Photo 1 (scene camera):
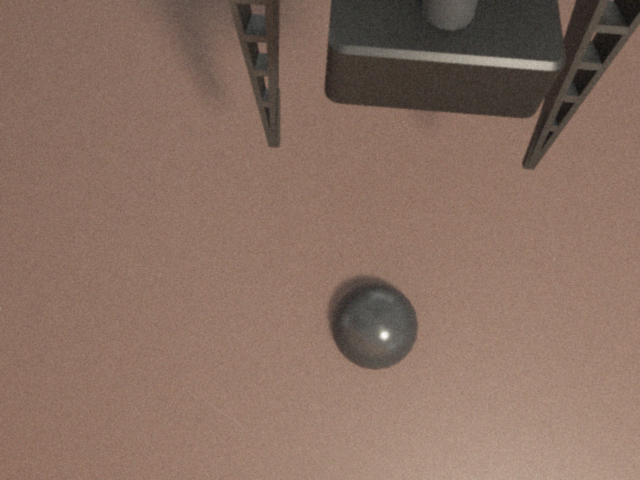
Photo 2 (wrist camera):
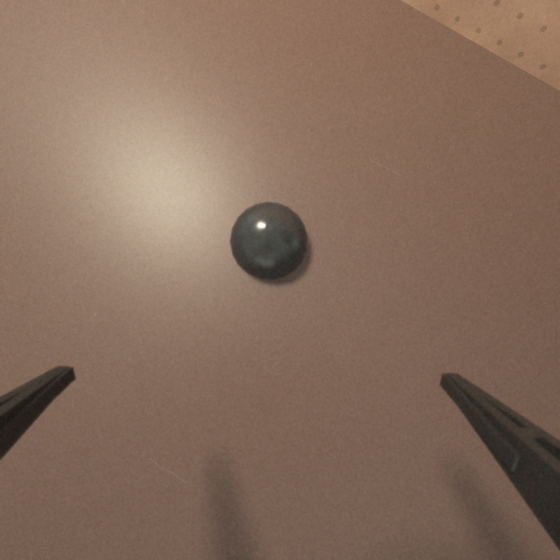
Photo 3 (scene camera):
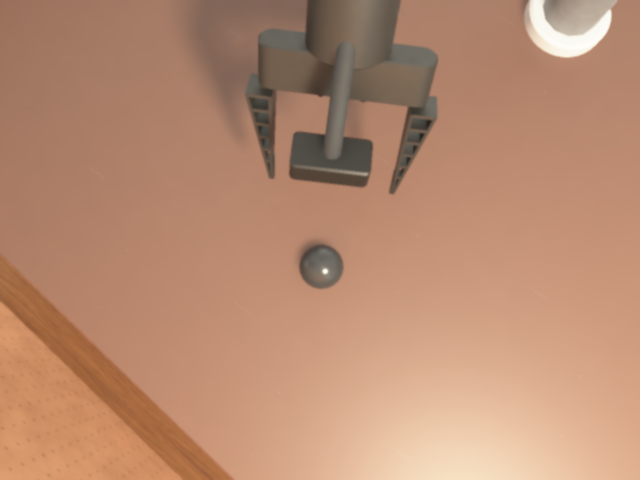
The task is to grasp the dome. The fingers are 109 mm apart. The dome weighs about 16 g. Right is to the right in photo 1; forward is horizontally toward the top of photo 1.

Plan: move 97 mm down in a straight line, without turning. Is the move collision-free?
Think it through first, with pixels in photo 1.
Path of the gripper's tip: (400, 155) to (380, 214)
Height above the table: 76 mm to -21 mm
After 76 mm, a finger hits the table at (287, 193).
Answer: No
